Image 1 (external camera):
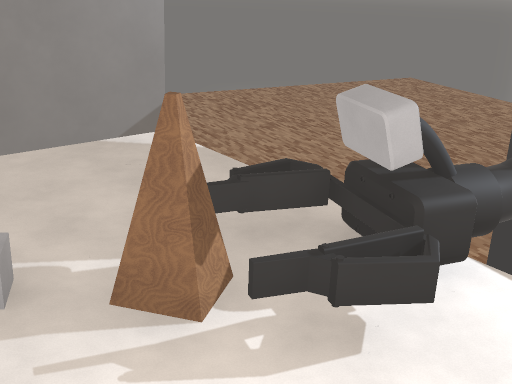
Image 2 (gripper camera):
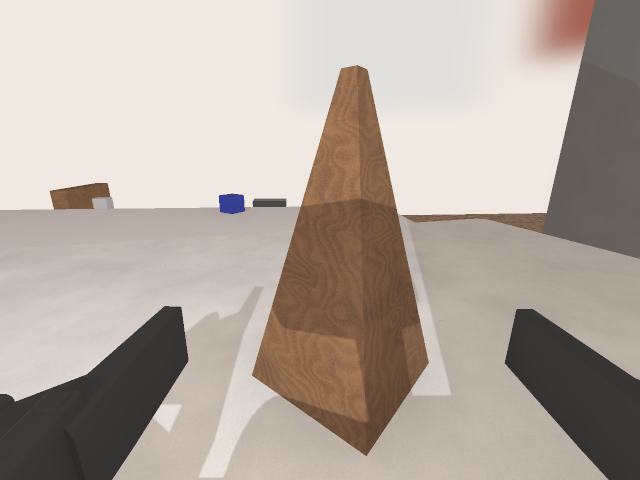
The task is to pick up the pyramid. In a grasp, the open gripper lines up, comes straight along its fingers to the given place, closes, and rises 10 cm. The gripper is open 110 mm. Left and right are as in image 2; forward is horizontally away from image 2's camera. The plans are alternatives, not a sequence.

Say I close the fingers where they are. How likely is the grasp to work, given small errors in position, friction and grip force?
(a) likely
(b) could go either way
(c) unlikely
c

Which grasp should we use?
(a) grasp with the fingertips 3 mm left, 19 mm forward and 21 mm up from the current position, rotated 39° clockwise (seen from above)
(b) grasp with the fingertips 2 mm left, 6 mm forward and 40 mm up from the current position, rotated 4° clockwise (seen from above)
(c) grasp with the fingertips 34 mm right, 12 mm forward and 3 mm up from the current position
(a)

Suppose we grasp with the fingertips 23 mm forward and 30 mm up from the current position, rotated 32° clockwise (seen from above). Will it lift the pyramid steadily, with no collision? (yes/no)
yes

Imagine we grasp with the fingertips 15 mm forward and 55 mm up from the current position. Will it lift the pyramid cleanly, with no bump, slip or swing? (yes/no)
no

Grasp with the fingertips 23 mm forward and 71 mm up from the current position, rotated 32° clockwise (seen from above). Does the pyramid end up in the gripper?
Yes

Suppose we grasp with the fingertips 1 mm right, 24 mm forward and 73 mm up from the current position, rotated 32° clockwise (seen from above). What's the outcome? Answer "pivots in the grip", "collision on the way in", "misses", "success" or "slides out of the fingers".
success
